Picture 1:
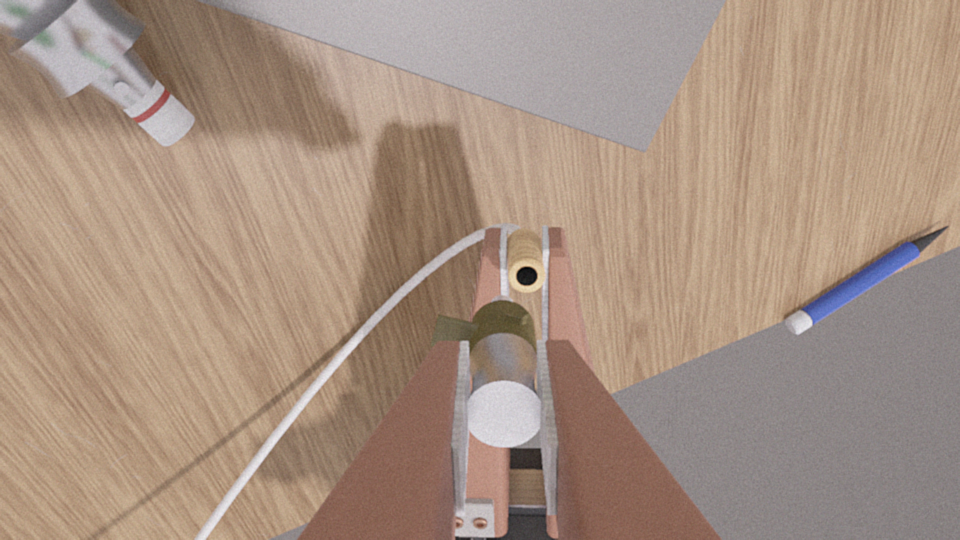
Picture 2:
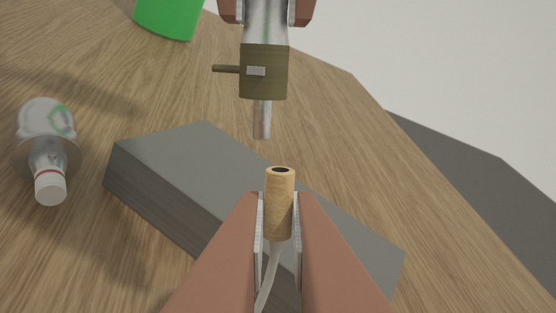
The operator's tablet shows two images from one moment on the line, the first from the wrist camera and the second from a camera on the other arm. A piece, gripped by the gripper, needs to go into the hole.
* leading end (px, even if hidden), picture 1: [501, 304]
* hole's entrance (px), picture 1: [526, 276]
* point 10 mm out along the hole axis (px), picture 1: [528, 292]
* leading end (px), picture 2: [261, 138]
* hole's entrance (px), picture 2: [280, 169]
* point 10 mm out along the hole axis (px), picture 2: [281, 140]
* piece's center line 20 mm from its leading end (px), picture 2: [263, 75]
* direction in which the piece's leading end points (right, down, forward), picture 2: [-0.05, 0.97, 0.25]
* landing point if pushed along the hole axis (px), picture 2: [259, 171]
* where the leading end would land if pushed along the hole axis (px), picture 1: [501, 286]
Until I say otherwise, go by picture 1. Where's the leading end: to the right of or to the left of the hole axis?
left
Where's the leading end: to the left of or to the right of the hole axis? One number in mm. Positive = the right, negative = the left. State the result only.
-7
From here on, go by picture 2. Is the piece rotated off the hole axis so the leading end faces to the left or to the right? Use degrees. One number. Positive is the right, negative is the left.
0
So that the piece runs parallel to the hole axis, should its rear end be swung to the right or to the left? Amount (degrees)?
0°
